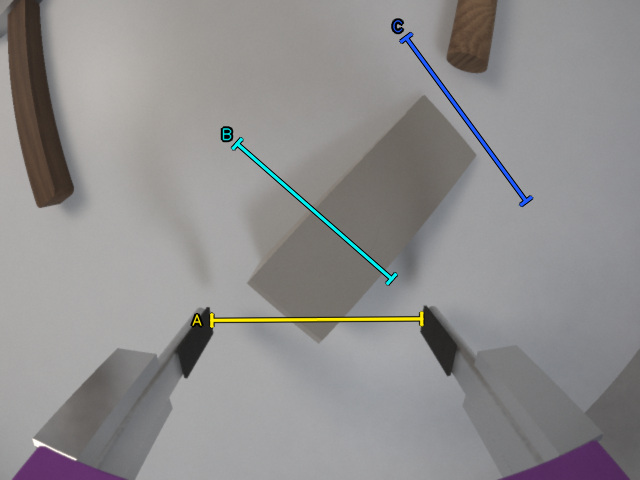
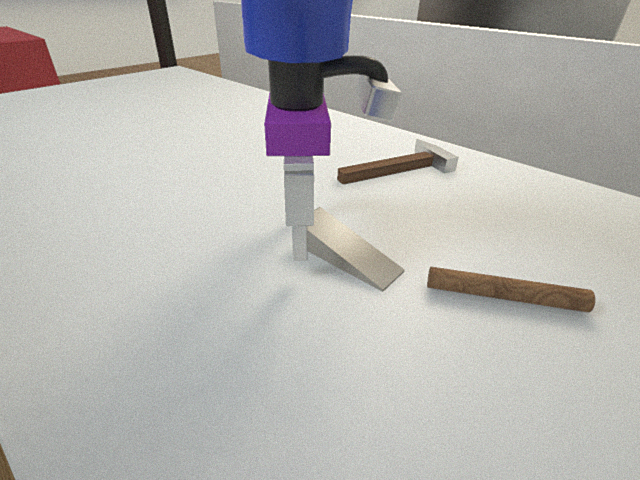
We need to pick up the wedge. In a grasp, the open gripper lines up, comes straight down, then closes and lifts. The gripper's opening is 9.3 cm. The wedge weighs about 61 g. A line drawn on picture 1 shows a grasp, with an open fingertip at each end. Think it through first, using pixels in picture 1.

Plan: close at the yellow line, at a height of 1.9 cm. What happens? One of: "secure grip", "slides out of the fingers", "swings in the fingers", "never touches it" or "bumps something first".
Open fingertips: [211, 320] and [421, 318]
Way in: clear.
The fingers overlap it by 1.1 cm from their tips.
They meet a corner or a slope.
That's too steep for friction to hold.
Answer: slides out of the fingers
